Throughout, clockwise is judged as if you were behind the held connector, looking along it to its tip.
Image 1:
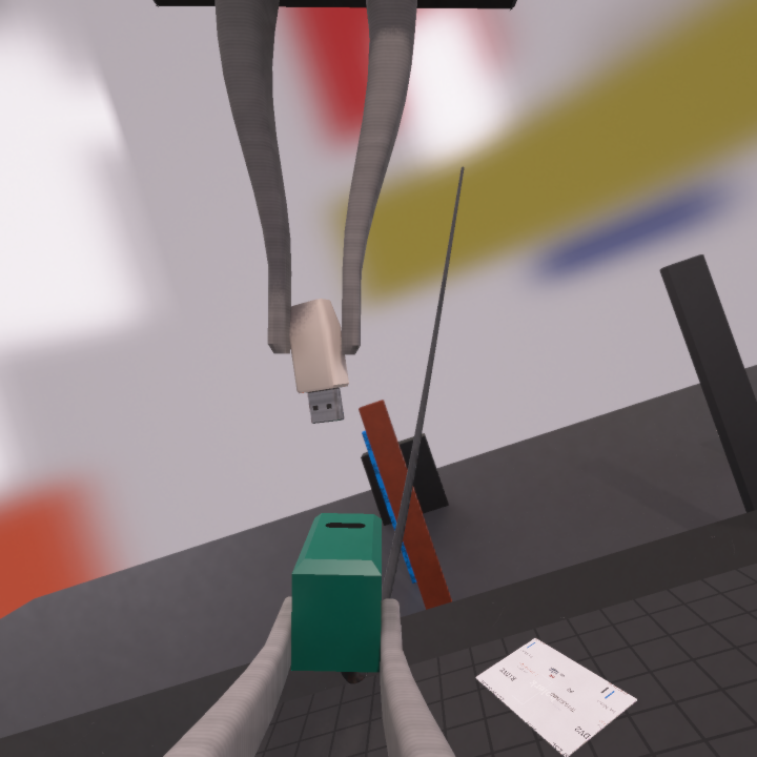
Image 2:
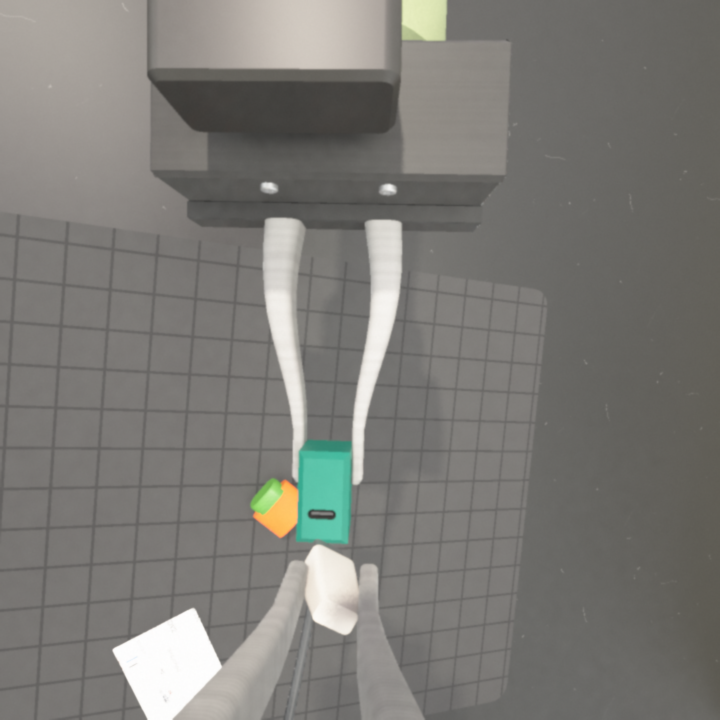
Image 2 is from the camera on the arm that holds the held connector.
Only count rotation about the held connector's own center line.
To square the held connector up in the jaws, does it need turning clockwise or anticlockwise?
Anticlockwise
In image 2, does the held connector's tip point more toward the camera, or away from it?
Away
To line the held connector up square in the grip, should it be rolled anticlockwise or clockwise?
Anticlockwise
